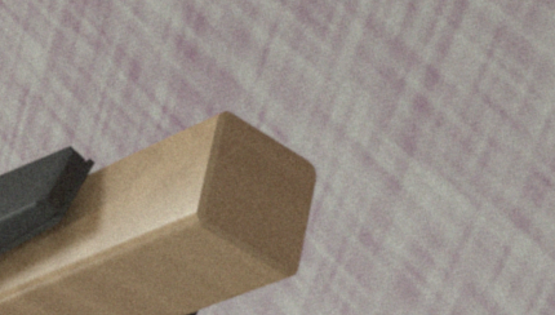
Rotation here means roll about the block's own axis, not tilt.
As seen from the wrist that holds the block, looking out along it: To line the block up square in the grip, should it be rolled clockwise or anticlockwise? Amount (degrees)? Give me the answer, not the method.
16° anticlockwise
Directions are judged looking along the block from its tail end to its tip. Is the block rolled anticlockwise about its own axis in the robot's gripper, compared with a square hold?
No
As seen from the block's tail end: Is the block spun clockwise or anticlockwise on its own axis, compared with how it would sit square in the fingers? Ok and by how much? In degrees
16° clockwise
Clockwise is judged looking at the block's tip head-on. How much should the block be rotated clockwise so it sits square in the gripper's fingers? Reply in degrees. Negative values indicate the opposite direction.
+16
